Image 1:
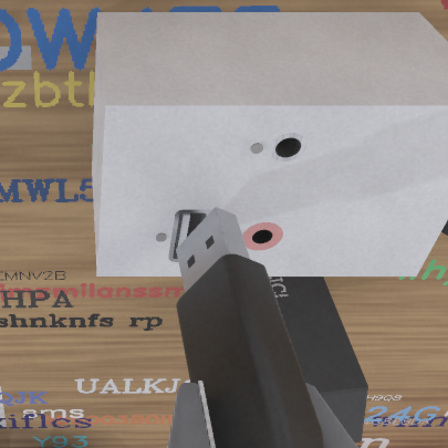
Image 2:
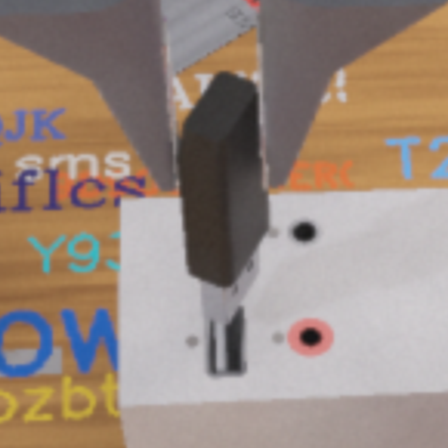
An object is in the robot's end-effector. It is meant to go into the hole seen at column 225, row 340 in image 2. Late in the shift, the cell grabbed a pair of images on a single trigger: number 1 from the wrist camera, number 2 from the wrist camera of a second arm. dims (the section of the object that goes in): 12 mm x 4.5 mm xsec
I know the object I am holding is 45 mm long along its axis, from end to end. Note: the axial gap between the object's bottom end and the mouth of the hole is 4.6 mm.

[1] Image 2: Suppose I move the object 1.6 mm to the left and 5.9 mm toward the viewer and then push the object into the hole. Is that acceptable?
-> Not yet. Twist the object 28.0° anticlockwise, as seen from its back end. Then make that move, and guide it straight in.
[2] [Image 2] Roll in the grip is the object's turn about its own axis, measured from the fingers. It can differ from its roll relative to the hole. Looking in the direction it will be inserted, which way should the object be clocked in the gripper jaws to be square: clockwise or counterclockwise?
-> Counterclockwise
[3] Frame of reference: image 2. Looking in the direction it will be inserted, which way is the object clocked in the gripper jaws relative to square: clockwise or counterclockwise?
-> Clockwise
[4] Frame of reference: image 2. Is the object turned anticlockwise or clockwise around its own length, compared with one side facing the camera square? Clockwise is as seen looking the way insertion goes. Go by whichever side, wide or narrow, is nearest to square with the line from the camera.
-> clockwise
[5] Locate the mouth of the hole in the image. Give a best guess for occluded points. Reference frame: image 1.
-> [189, 236]
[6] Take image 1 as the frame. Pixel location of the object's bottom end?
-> [205, 232]
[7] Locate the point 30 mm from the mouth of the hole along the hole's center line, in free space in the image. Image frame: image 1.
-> [219, 382]
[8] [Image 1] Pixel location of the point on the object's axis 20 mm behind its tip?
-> [229, 326]
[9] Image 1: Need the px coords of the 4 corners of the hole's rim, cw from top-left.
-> [179, 212], [206, 212], [197, 258], [172, 258]
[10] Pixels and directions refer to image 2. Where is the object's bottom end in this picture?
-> [231, 294]
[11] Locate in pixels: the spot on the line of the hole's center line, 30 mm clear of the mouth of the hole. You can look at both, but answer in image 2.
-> [215, 227]
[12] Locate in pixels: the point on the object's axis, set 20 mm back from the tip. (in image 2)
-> [227, 216]
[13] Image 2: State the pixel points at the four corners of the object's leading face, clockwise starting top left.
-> [235, 262], [260, 272], [227, 326], [201, 316]
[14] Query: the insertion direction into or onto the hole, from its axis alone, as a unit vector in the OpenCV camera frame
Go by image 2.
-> [-0.06, 0.53, 0.85]
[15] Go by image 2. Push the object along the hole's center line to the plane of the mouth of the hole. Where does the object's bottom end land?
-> [232, 310]
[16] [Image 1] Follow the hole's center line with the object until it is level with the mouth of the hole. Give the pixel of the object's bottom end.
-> [200, 213]
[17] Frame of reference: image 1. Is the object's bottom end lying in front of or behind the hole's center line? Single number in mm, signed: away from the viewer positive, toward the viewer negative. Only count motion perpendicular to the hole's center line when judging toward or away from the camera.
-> -5.3
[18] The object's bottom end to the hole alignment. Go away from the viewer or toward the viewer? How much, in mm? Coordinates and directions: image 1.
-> 5.3 mm away
